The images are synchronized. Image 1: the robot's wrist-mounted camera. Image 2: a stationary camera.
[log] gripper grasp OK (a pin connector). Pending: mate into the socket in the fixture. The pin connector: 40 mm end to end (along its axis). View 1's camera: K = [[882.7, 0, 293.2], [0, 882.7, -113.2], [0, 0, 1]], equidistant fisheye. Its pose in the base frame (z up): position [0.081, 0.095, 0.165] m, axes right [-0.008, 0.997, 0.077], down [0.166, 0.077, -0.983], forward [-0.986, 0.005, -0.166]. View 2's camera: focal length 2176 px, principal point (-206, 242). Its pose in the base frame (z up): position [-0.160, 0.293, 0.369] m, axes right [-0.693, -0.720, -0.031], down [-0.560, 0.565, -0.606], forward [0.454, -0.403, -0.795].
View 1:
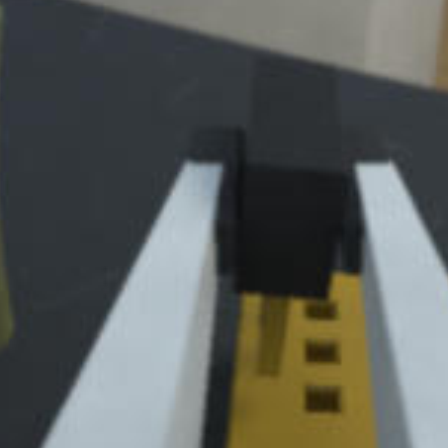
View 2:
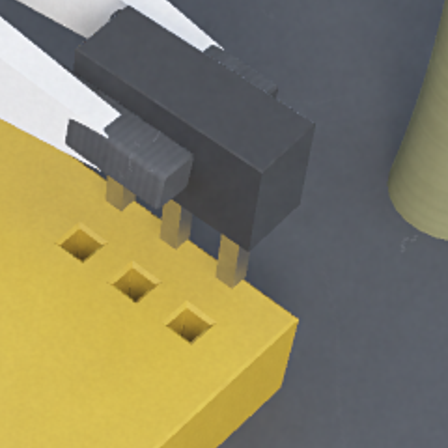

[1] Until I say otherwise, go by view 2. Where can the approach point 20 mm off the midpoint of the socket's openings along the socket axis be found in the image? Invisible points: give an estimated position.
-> (145, 209)
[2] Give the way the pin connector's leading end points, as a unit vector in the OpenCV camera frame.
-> [0.07, 0.60, 0.80]
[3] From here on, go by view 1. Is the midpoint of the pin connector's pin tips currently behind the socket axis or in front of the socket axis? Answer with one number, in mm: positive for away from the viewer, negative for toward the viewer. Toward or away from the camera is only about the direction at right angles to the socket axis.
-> 0.3
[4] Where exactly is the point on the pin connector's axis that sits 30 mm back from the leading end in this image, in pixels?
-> (289, 165)
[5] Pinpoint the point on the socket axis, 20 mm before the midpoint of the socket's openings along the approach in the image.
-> (332, 253)
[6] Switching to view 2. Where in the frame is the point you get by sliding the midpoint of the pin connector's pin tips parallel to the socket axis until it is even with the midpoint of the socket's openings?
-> (171, 255)
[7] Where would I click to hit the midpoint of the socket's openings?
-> (134, 281)
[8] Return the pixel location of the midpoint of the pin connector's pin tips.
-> (174, 237)
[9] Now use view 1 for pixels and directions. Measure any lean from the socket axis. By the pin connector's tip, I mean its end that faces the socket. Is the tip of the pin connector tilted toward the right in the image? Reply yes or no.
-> no
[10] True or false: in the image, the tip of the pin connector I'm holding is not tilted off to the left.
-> False
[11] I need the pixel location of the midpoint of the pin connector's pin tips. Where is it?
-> (269, 321)
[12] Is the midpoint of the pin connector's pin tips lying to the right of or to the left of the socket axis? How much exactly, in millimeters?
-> Left, 8.7 mm
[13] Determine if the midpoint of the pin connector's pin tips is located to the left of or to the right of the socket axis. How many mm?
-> Left, 8.7 mm
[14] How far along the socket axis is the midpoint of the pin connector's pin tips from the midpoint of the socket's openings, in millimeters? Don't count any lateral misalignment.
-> 5.0 mm
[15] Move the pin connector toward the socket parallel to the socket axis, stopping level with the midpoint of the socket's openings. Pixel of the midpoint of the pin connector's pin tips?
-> (267, 344)
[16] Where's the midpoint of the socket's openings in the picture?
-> (320, 351)
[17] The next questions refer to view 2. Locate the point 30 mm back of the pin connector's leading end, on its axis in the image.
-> (188, 124)
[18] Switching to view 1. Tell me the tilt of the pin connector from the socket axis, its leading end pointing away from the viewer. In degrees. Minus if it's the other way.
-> 1
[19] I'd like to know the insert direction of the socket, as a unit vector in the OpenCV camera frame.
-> [-0.08, 0.98, 0.17]
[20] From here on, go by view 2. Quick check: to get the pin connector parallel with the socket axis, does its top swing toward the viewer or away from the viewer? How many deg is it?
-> Away, 1 degree
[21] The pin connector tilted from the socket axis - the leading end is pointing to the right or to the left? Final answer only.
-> Right
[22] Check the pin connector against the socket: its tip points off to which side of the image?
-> Right
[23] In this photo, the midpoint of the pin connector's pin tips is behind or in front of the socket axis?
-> Behind
